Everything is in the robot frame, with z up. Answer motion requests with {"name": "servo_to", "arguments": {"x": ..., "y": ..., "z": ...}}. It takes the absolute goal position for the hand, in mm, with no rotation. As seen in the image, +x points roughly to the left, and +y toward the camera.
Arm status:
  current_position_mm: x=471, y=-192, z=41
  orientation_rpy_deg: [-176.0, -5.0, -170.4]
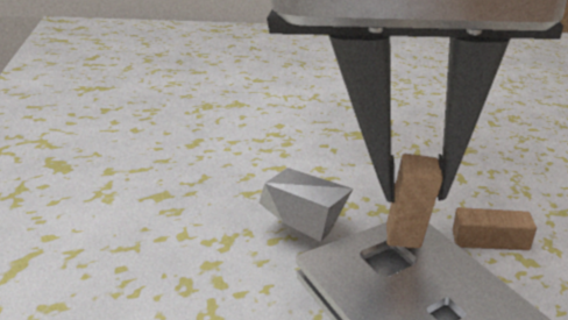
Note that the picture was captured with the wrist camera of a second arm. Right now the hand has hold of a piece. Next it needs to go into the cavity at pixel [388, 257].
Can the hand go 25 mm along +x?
{"name": "servo_to", "arguments": {"x": 496, "y": -192, "z": 41}}

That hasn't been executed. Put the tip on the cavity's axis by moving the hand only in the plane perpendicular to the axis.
{"name": "servo_to", "arguments": {"x": 477, "y": -178, "z": 41}}
